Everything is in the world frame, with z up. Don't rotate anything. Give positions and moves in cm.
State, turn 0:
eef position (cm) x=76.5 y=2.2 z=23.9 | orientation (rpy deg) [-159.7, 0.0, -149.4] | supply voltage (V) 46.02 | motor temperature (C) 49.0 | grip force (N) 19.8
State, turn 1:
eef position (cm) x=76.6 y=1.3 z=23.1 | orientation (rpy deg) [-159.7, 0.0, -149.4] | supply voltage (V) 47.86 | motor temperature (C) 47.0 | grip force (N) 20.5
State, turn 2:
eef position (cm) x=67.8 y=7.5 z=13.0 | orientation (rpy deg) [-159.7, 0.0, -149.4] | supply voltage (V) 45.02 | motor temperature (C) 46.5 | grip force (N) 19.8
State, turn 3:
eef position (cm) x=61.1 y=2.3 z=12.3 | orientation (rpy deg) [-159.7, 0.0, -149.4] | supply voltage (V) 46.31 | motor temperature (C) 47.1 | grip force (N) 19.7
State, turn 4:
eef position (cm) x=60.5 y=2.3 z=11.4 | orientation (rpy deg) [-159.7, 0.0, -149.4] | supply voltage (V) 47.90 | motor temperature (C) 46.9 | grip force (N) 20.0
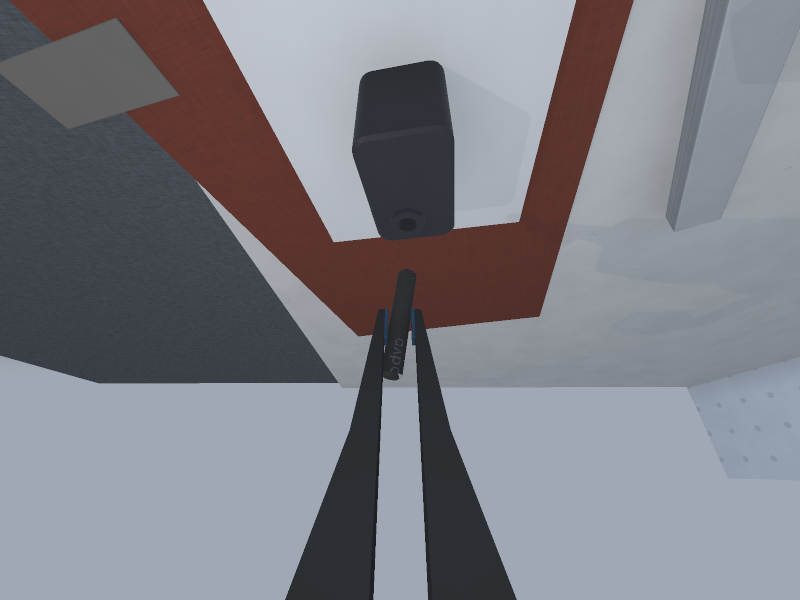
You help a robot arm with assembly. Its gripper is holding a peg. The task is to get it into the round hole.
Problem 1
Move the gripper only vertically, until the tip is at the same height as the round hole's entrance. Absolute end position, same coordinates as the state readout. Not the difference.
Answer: x=60.5 y=2.3 z=8.7
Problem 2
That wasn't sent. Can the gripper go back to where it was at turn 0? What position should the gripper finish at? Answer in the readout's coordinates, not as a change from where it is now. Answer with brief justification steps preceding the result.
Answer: Now at x=60.5 y=2.3 z=11.4
Move by x=16.0 y=-0.1 z=12.5
x: 60.5 + 16.0 = 76.5
y: 2.3 - 0.1 = 2.2
z: 11.4 + 12.5 = 23.9
Final answer: x=76.5 y=2.2 z=23.9
